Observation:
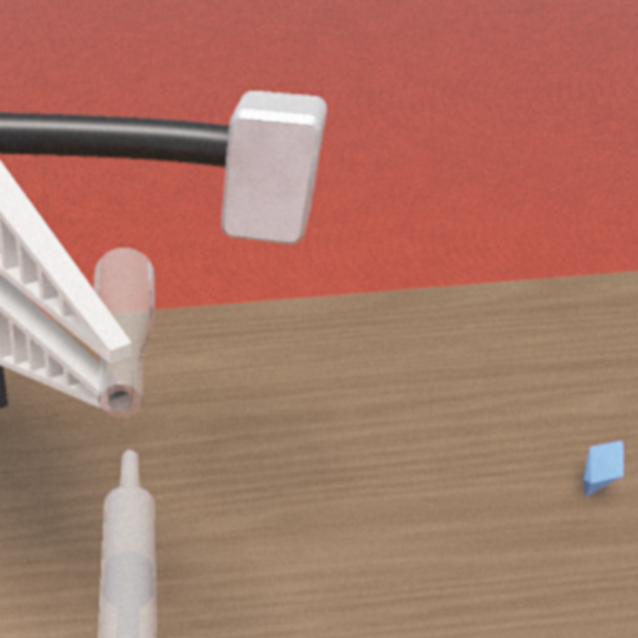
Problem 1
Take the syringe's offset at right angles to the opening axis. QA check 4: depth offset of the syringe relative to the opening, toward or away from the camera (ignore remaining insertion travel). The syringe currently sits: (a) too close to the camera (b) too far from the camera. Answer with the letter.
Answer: a
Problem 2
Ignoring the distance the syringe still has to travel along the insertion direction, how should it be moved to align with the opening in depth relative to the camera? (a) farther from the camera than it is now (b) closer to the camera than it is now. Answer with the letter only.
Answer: a
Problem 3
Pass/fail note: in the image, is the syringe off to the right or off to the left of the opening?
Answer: Off to the right
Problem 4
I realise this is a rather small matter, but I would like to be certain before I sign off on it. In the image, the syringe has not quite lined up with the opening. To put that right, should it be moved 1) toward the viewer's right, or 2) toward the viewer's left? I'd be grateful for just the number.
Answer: 2
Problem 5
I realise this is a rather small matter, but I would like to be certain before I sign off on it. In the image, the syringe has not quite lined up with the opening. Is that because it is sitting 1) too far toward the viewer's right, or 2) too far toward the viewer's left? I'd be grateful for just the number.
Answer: 1
